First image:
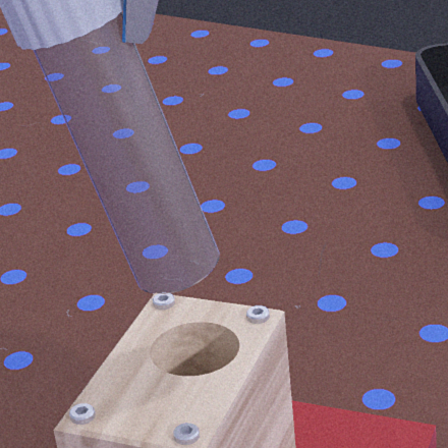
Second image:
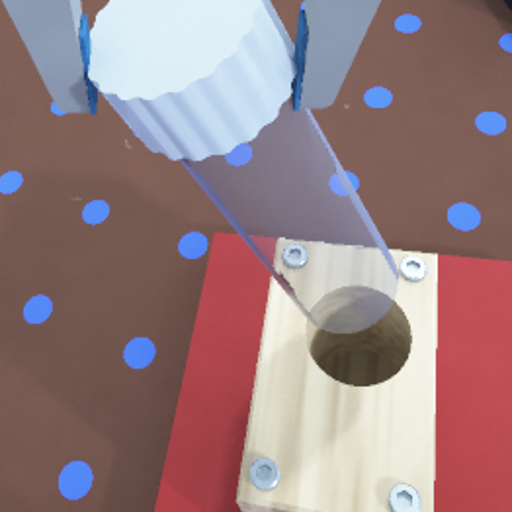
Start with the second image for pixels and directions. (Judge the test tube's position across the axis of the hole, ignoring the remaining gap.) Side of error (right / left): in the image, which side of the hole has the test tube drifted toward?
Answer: Left
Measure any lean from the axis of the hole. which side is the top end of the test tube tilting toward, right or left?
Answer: left
